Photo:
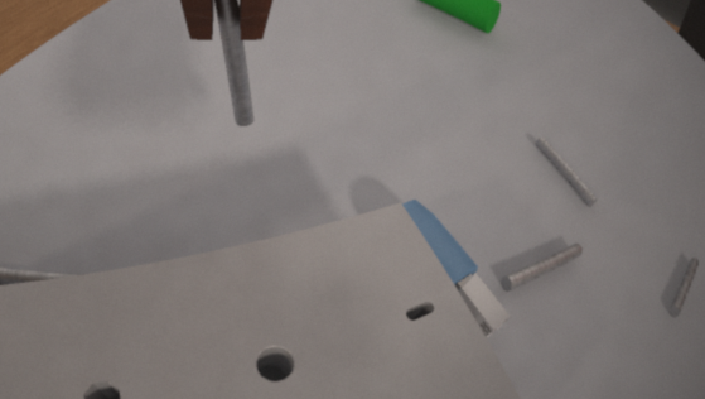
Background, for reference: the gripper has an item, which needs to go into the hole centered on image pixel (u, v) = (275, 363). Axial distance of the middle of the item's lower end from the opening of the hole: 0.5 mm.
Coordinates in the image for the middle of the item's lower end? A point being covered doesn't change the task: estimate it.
(244, 120)
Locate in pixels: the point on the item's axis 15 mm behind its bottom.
(236, 65)
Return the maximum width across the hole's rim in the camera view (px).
37
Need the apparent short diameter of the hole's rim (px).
34
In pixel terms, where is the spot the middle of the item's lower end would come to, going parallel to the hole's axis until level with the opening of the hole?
(244, 121)
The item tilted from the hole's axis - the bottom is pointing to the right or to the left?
right
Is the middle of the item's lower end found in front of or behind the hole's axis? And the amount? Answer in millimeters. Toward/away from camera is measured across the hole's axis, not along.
55.4 mm behind
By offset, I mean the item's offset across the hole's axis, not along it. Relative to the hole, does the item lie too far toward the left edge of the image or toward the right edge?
It lies too far toward the left edge.
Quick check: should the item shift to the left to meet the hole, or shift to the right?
It should shift to the right.
